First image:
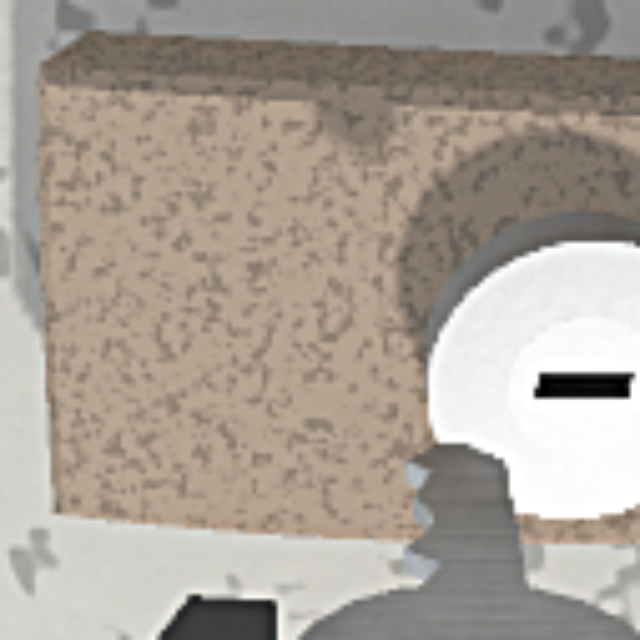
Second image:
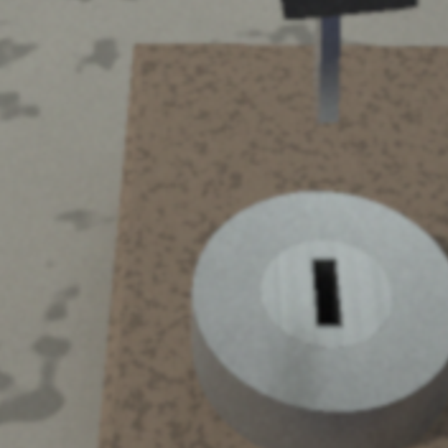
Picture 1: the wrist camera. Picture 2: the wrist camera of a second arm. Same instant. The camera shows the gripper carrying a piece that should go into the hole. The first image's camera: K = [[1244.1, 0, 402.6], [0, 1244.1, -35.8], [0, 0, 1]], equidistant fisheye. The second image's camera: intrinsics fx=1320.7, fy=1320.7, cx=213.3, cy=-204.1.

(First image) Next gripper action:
Shift the piece 13 mm to the right and 4 mm away from the viewer. Then push it straight in.
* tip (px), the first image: (451, 454)
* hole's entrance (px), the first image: (584, 387)
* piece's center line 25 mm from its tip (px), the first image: (469, 635)
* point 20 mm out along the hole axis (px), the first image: (618, 490)
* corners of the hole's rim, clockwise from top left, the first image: (536, 372), (634, 373), (631, 400), (533, 399)
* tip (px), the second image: (324, 115)
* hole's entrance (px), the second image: (326, 291)
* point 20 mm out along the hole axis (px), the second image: (336, 161)
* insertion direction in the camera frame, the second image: [-0.01, 0.87, 0.48]
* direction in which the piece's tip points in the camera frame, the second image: [0.02, 0.87, 0.49]
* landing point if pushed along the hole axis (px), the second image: (319, 201)
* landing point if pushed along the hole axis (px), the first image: (444, 383)
